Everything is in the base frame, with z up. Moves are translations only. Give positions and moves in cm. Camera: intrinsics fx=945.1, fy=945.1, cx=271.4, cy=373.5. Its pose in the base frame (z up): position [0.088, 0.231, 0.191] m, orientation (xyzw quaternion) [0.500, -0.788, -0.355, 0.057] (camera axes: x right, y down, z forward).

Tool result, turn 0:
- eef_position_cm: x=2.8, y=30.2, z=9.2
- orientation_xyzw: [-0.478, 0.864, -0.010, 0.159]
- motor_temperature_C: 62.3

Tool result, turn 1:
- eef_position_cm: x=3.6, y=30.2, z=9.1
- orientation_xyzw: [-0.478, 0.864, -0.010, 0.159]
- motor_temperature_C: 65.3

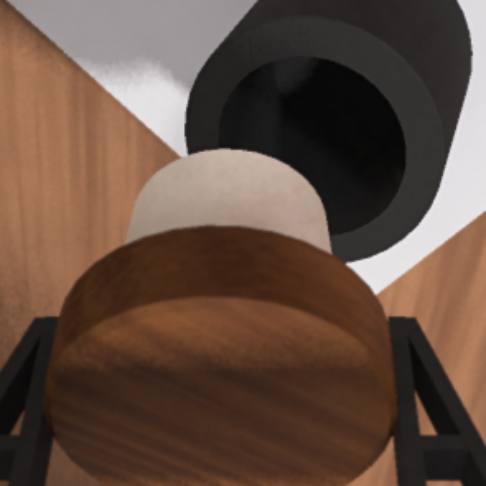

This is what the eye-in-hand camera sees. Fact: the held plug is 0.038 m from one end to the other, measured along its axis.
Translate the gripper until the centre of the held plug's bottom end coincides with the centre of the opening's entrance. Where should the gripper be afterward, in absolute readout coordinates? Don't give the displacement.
x=3.4, y=29.6, z=6.6

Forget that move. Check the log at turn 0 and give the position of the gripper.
x=2.8, y=30.2, z=9.2

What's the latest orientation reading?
[-0.478, 0.864, -0.010, 0.159]

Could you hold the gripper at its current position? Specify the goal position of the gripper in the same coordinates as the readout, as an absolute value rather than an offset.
x=3.6, y=30.2, z=9.1
